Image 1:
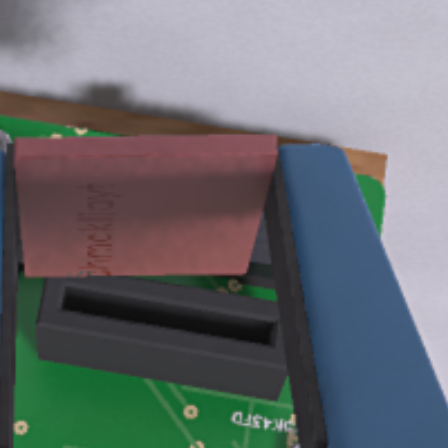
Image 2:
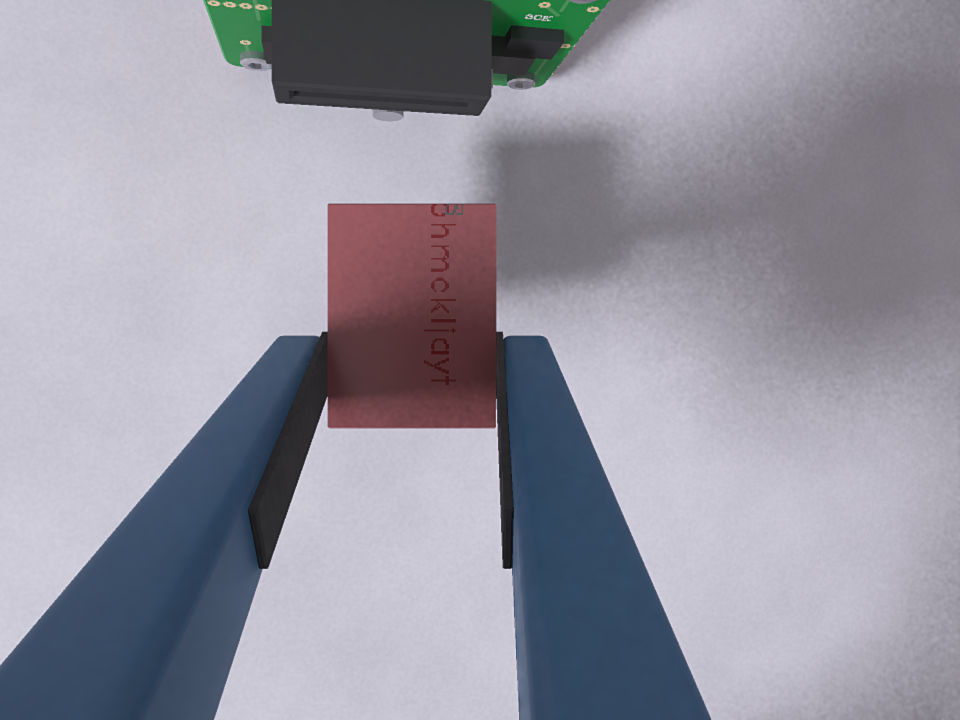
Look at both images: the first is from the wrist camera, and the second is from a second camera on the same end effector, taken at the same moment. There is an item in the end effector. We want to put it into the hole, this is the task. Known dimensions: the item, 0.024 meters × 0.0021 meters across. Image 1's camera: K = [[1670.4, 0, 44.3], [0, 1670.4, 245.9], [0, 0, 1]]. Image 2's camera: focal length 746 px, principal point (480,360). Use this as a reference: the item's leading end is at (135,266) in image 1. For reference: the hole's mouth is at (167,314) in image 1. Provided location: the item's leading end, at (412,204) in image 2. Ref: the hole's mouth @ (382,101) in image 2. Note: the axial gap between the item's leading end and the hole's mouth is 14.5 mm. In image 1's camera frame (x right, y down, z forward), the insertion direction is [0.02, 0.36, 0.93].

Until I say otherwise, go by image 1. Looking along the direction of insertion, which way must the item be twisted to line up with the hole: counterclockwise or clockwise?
clockwise

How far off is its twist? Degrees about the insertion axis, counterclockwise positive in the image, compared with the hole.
+11.3

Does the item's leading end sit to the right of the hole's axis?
No

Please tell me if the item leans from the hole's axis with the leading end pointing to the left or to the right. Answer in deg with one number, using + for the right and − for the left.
0.0

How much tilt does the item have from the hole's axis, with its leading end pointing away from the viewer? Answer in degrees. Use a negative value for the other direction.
0.0
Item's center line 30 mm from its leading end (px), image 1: (144,154)
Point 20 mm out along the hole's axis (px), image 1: (176,254)
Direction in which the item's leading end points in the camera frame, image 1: [0.02, 0.36, 0.93]
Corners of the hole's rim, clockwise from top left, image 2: (292,92), (470,103), (466,110), (293,99)
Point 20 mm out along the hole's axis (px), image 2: (382,242)
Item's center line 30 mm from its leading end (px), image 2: (412,413)
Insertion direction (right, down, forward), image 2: [0.00, -1.00, -0.01]
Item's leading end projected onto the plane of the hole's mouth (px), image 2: (412,103)
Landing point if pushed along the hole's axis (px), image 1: (131,309)
